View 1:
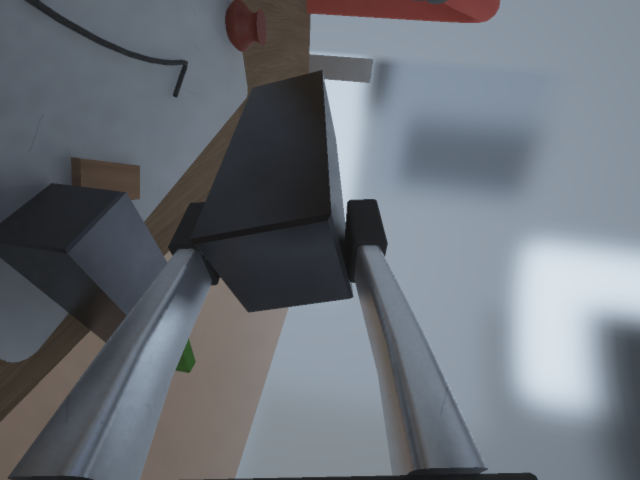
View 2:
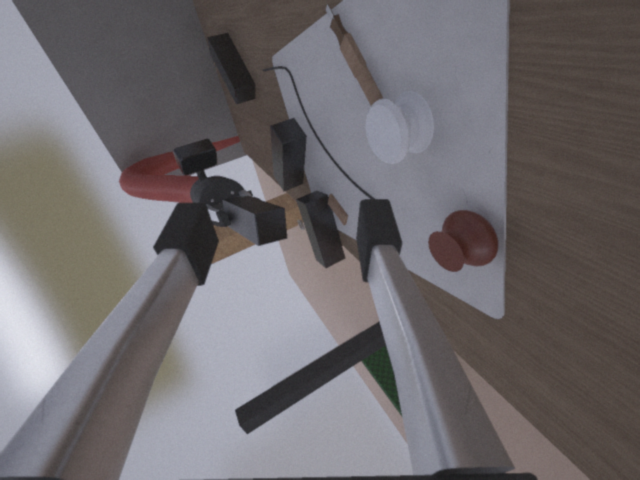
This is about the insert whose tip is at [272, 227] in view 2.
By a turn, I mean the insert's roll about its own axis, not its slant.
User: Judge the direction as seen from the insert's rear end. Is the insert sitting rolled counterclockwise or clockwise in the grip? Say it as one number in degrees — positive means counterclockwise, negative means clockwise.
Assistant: +12

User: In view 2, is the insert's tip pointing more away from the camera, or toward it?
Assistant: Toward
